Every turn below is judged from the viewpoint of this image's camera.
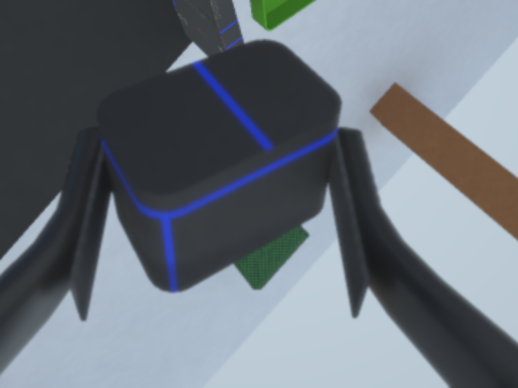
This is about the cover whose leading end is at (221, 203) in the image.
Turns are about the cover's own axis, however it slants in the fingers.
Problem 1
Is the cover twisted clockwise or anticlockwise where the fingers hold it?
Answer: anticlockwise

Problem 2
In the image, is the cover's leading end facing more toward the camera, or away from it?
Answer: away
